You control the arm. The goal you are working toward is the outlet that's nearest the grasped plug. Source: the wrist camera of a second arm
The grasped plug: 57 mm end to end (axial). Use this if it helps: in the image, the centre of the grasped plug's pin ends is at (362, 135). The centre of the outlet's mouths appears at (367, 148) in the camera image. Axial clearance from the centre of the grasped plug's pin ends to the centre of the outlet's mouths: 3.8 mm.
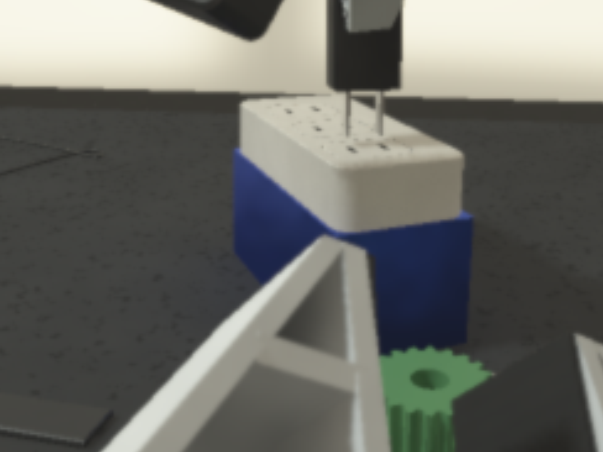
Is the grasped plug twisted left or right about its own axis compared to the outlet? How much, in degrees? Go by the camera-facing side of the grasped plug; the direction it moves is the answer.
Unclear from this view: probably between 27° left and 4° right. A closer look or another angle would help.

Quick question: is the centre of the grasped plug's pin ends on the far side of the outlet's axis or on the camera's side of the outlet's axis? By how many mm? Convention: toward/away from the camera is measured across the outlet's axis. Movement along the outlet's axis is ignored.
Hard to tell from this view: somewhere between 2.0 mm to the camera's side and 13.0 mm to the far side. I'd look again from closer, or from another side.

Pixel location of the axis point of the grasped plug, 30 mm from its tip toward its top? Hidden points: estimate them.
(363, 55)

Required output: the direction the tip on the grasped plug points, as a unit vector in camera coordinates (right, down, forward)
[-0.01, 0.98, 0.18]

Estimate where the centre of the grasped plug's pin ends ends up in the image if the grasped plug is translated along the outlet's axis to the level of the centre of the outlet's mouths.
(362, 144)

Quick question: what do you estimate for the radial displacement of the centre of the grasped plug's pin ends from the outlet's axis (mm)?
5.0 mm
